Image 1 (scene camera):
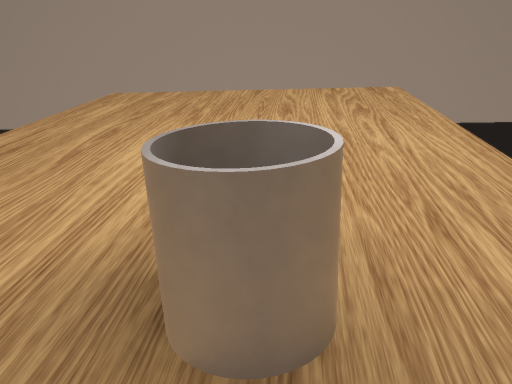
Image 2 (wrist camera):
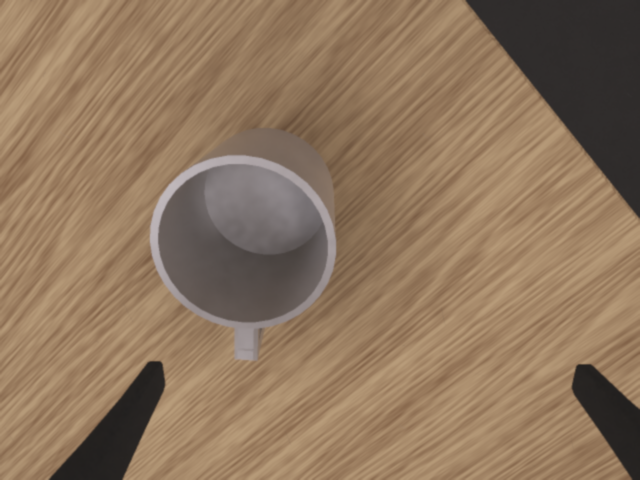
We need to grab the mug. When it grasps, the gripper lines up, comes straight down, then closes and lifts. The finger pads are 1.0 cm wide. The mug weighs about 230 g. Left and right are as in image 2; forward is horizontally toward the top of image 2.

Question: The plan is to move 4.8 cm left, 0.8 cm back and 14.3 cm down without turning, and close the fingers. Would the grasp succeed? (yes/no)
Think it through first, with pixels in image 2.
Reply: Open fingertips: [163, 221] and [351, 221]
Their height above the table: 4.0 cm
Way in: clear.
The fingers overlap it by 4.8 cm from their tips.
Width at the pads: 8.1 cm
Once gripped, the pads press on it head-on.
Weight: about 230 g
Center of mass: [258, 224], 0.2 cm horizontally from the middle of where it's gripped
The pads can hold that.
Answer: yes

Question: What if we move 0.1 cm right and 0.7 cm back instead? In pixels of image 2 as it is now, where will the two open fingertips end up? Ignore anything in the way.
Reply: [172, 397] and [573, 401]

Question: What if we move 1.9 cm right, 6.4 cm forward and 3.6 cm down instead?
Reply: [248, 97] and [625, 96]

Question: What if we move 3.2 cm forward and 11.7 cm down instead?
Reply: [239, 159] and [461, 159]

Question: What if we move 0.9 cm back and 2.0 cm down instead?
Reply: [191, 357] and [534, 359]

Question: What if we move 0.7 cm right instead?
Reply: [190, 374] and [600, 377]

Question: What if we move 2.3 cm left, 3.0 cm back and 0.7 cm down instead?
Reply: [104, 446] and [459, 449]

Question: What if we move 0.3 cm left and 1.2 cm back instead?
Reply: [159, 413] and [554, 416]
